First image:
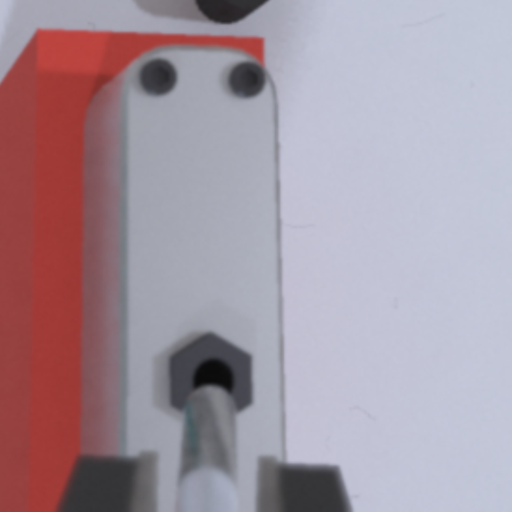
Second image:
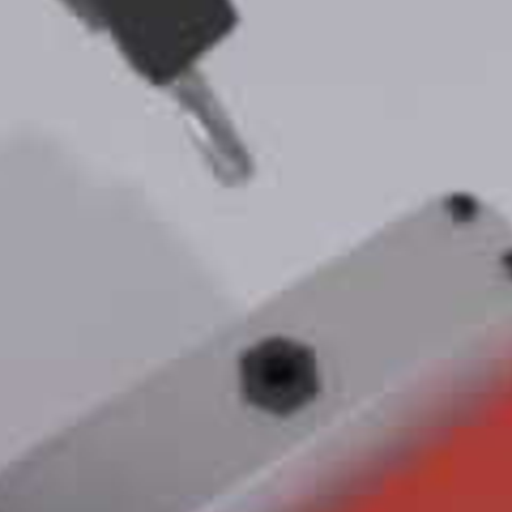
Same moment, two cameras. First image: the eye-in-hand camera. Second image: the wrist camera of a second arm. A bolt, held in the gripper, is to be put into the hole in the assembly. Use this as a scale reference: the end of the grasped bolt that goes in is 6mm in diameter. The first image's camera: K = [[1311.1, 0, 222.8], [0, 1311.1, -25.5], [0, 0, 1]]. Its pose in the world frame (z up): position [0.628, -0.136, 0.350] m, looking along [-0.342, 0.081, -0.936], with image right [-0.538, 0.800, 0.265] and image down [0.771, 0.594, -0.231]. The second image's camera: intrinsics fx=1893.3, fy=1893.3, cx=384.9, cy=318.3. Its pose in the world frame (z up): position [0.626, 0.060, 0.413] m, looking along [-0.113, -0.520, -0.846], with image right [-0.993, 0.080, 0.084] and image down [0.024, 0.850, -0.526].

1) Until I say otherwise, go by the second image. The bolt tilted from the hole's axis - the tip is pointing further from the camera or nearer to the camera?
Nearer
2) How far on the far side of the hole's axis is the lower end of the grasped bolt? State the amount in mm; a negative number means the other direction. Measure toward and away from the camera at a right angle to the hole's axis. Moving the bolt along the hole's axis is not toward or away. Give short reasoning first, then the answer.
The second image: tip at (236, 172), hole at (279, 370)
The first image: tip at (210, 411), hole at (213, 380)
Let g be the gap along the axis, d the offset away from the second image's camera, and s the offset to the right in the second image
s ≈ -7.7 mm
In the second image it looks 27.1 mm out along the axis: 0.5 g + 0.86 d + 0.02 s = 27.1
In the first image it looks 0.3 mm out along the axis: 0.26 g - 0.87 d + 0.43 s = 0.3
Solving: g = 40.7 mm, d = 8.0 mm
=> +8.0
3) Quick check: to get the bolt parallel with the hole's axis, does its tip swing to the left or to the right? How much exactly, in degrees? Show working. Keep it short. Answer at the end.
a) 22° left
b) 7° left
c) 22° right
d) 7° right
Tip at (236, 172)
10 mm back along its center line: (209, 128)
If it were straight, that would be at (238, 128)
The difference has a component of 28.3 px to the left
At about 7.44 px/mm, that's 28.3 / 7.44 = 3.8 mm
Its tail end leans asin(3.8 / 10) = 22° that way, so its tip points to the right
=> a
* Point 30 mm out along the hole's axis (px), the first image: (276, 395)
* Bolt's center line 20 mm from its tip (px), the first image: (207, 487)
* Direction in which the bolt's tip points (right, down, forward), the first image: [0.00, -0.04, 1.00]
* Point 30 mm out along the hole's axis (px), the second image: (287, 264)
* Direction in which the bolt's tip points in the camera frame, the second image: [0.30, 0.53, 0.79]
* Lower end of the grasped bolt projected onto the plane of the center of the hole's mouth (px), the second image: (232, 323)
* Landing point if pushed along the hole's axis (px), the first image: (137, 388)
